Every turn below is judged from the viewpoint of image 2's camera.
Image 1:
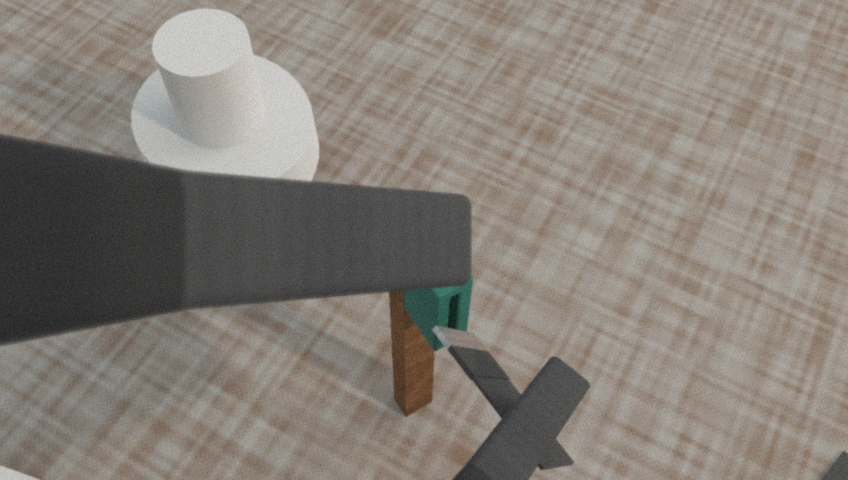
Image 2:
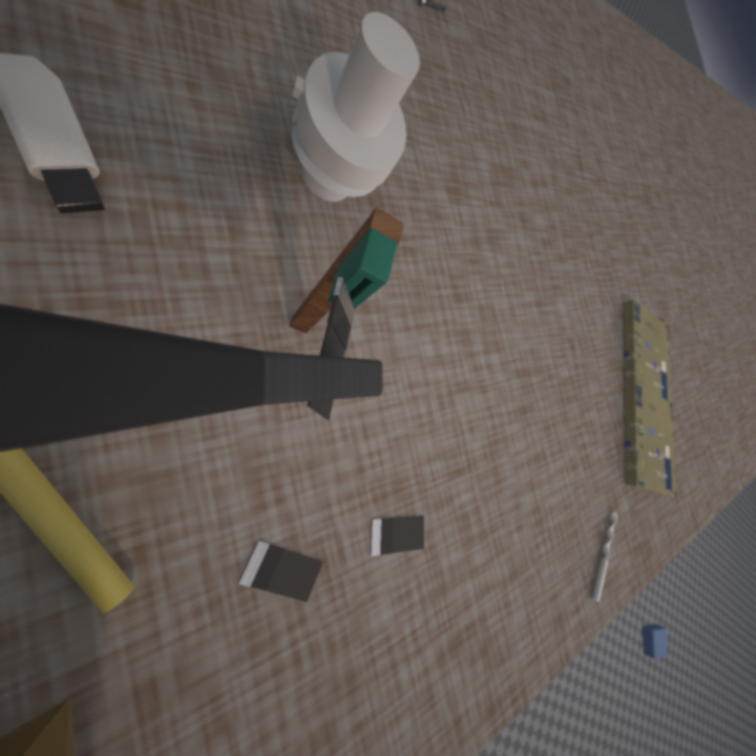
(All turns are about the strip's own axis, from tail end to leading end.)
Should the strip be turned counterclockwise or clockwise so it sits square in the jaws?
Counterclockwise
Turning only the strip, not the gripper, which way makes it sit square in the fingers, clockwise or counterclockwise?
Counterclockwise
